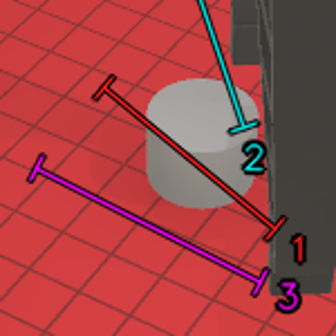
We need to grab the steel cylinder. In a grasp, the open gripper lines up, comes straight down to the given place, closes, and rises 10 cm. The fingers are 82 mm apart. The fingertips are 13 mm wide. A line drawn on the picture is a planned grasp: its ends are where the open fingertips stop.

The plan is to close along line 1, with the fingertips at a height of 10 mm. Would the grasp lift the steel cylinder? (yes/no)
yes
